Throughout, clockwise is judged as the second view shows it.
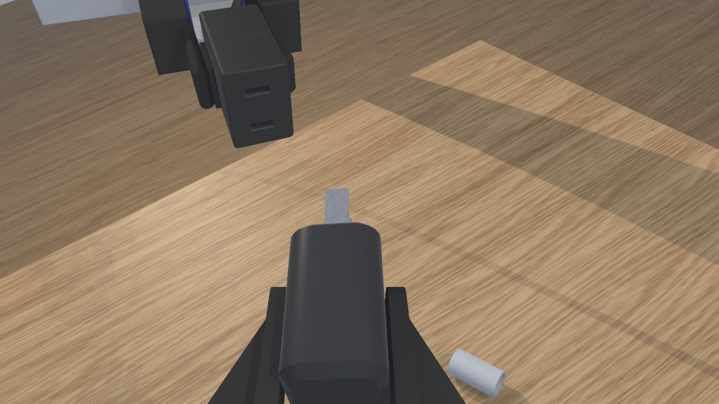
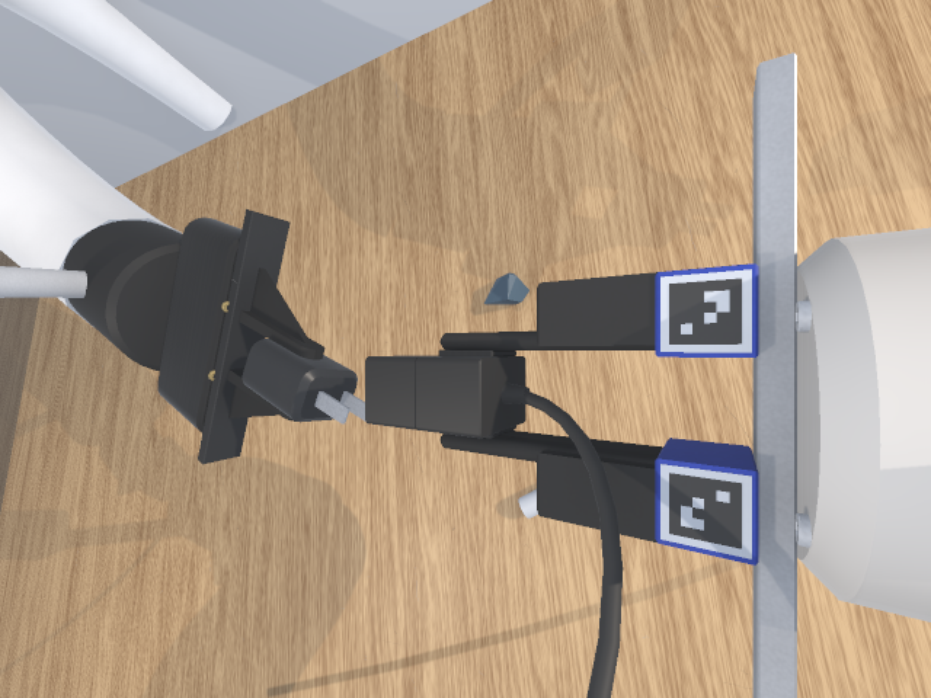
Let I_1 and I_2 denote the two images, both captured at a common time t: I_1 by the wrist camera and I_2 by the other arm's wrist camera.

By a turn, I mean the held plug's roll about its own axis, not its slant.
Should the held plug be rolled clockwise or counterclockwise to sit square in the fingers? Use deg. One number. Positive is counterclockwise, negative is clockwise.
6

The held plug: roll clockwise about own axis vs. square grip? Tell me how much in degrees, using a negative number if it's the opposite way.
6

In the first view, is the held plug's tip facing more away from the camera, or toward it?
Away
